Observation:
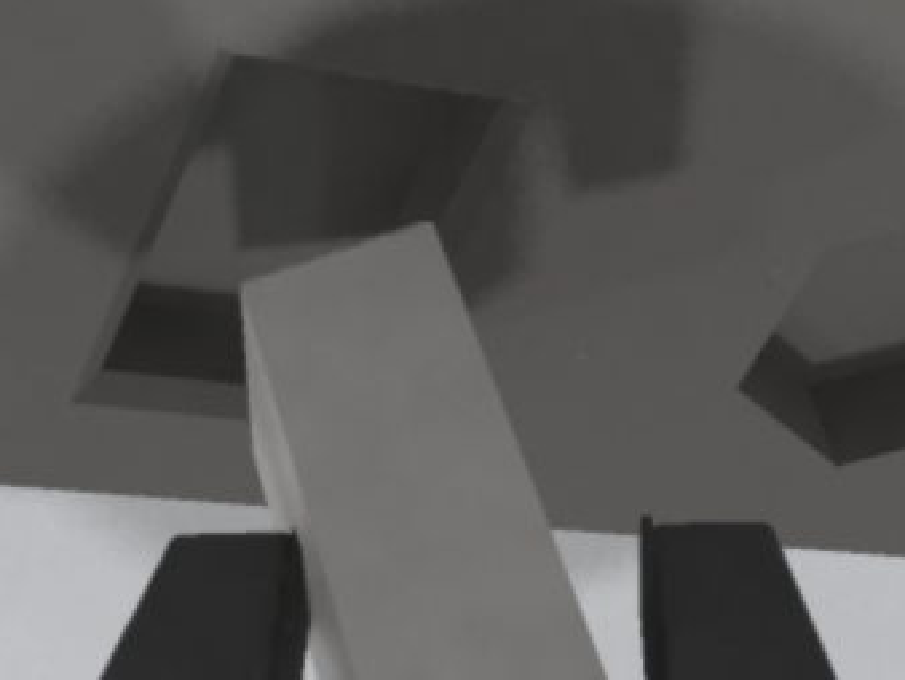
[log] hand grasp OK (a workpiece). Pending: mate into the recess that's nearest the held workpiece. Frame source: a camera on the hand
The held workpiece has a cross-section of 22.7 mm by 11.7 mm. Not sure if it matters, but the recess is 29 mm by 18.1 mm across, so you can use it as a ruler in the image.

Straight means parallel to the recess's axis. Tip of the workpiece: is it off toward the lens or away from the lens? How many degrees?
Toward the lens, 13°
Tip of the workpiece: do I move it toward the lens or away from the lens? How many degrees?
Away from the lens, 13°
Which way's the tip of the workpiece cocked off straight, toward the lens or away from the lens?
Toward
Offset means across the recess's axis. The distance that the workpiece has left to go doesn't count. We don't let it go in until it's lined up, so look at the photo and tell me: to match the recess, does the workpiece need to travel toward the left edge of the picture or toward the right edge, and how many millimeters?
Toward the left edge, 1.8 mm
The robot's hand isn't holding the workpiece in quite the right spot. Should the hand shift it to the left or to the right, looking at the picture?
It should shift it to the left.
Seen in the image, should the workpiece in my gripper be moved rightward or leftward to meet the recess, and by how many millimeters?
Leftward, 1.8 mm
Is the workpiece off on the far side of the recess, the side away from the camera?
Yes
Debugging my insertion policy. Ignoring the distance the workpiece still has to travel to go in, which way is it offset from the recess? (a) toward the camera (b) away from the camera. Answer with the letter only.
b
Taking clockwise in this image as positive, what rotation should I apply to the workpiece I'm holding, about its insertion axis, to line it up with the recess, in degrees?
+22°
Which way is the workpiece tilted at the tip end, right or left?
Left
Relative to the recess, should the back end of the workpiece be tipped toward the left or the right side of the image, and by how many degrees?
Toward the left side, 11 degrees
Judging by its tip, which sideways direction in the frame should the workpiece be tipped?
Right
